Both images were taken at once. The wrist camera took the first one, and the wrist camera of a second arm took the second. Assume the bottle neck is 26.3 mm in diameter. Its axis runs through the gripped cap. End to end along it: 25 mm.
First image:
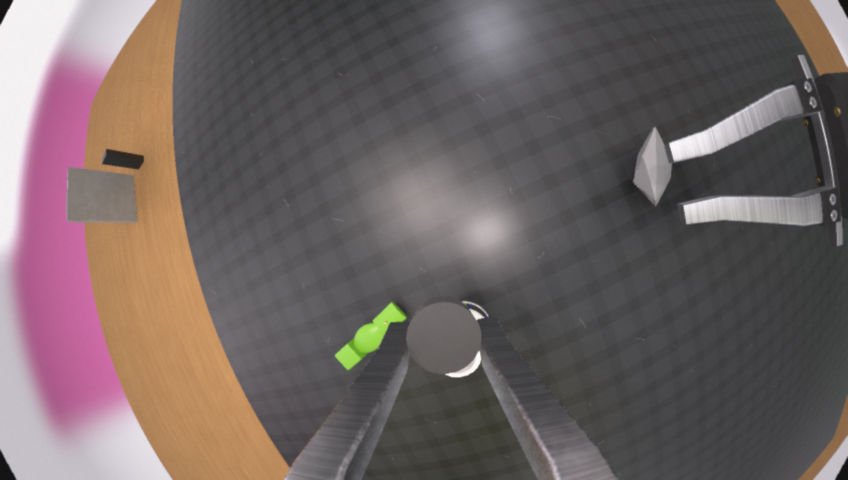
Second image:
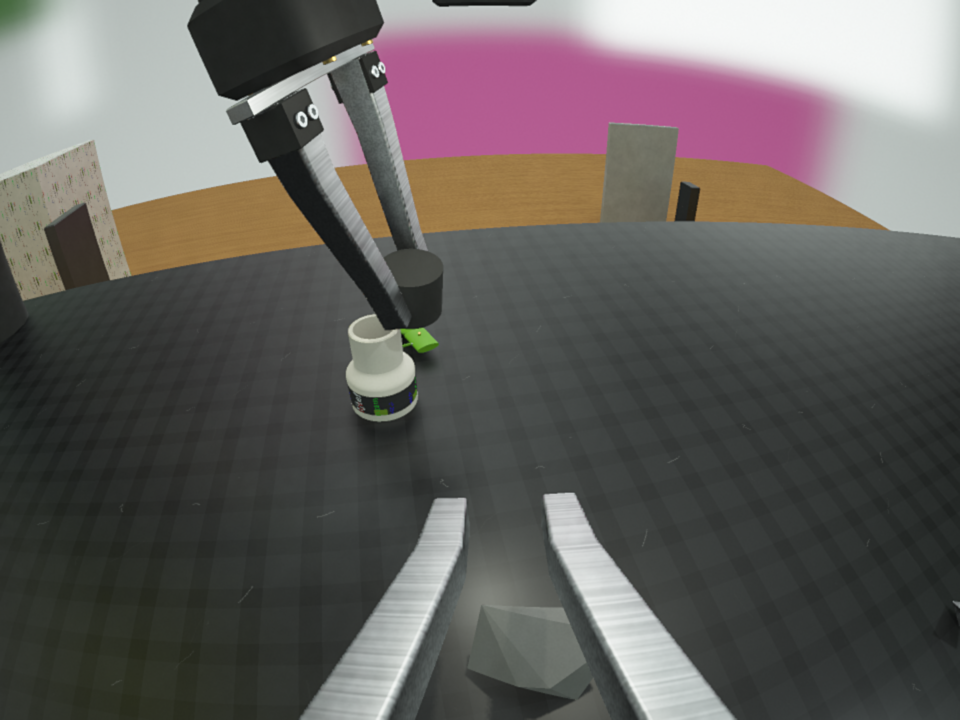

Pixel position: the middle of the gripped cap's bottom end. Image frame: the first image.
(443, 326)
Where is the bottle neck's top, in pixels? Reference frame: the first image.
(455, 355)
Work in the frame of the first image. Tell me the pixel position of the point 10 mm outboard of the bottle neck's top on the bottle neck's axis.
(453, 363)
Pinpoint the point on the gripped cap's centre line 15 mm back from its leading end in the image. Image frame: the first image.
(443, 333)
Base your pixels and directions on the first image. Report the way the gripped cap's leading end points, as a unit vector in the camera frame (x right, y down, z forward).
[0.05, 0.10, 0.99]
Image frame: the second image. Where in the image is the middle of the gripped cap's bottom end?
(411, 309)
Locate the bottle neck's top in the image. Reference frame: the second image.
(373, 327)
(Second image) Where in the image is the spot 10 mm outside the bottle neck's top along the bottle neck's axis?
(371, 309)
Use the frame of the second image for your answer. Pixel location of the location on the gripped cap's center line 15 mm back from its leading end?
(410, 284)
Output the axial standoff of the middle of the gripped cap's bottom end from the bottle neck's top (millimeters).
9.7
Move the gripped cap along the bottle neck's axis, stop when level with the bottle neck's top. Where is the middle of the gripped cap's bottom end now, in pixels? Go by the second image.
(413, 326)
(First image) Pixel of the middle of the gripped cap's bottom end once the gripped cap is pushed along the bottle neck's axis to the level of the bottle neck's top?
(446, 320)
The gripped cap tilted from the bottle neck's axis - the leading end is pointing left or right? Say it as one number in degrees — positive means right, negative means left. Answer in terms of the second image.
-2
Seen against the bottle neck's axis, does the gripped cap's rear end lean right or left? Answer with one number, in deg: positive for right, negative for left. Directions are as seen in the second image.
2
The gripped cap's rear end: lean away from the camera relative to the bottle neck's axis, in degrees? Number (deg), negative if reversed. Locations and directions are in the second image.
-11
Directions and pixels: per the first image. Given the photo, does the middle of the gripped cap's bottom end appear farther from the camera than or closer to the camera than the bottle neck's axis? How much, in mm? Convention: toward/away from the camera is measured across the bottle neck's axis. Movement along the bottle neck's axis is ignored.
16.6 mm closer
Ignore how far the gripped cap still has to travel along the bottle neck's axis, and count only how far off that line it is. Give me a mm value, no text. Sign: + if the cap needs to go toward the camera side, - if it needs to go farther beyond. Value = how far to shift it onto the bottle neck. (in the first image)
-16.6
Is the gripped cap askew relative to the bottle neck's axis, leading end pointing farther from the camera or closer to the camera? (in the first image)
farther
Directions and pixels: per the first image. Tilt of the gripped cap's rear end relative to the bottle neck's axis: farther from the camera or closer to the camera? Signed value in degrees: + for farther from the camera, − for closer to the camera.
-9
